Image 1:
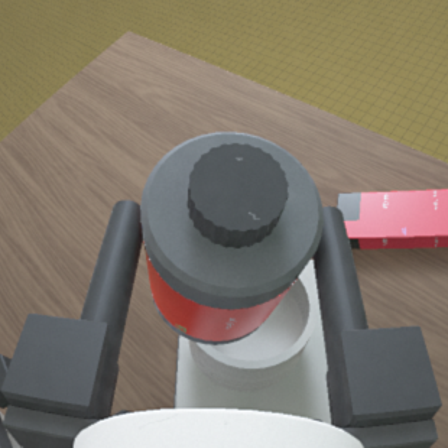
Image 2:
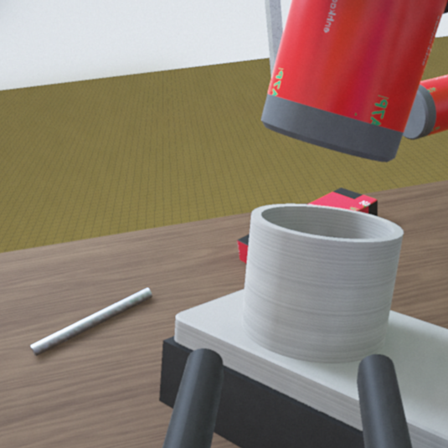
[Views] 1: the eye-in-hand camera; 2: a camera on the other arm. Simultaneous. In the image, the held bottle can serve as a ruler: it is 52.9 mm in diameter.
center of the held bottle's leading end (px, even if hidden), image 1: x=213, y=285
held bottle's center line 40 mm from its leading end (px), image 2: x=358, y=35
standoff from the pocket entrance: 33.9 mm
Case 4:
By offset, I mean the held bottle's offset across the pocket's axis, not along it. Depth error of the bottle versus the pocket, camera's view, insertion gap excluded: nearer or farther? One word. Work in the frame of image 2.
nearer
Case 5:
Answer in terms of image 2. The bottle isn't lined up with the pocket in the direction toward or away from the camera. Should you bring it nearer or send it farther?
Farther
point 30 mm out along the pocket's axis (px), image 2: x=336, y=151
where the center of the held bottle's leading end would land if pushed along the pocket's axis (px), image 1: x=214, y=314
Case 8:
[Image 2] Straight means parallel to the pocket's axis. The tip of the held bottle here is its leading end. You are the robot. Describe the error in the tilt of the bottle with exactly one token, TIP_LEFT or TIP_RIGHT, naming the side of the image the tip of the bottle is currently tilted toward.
TIP_LEFT
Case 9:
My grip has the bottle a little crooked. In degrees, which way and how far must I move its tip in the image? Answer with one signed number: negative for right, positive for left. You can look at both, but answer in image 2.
-9°
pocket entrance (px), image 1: x=251, y=305
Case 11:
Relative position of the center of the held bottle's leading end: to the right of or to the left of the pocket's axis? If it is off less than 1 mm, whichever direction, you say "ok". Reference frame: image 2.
left
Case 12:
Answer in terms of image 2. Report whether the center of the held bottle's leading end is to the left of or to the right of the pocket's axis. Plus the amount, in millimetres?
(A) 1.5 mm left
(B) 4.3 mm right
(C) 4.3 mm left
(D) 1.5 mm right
C
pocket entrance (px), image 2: x=327, y=220
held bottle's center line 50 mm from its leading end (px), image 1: x=224, y=242
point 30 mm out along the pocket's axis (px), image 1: x=255, y=279
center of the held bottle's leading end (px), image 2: x=326, y=143
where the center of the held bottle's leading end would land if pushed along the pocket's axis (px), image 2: x=315, y=228
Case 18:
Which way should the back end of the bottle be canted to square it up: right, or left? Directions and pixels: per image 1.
It should be canted left.
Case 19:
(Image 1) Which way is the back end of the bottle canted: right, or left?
It's canted right.
